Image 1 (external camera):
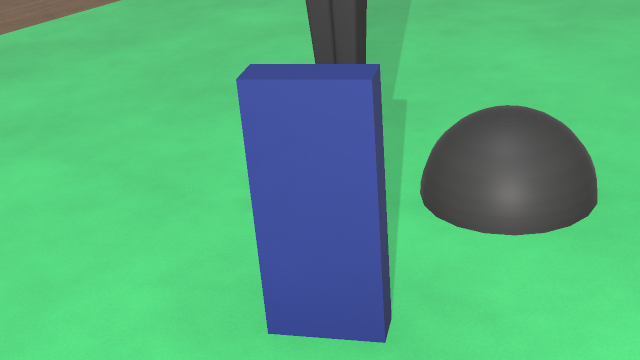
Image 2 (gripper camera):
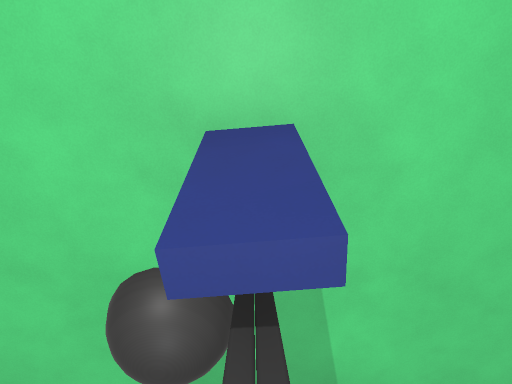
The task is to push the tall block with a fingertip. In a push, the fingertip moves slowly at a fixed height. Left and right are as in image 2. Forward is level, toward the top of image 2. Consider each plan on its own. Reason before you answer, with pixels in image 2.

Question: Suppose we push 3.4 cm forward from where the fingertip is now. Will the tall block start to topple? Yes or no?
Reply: Center of mass: (251, 182)
Path: (253, 279) to (251, 185)
The push is 5.0 cm up, and the edge of the base is 0.7 cm past the center of mass.
Tipping takes table friction over about 0.1, and most tables have more.
Answer: Yes

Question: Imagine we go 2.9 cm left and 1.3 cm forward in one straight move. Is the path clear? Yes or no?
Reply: Path of the gripper's tip: (253, 279) to (159, 246)
Height above the table: 5.0 cm to 5.0 cm
Nothing is in the way.
Answer: Yes
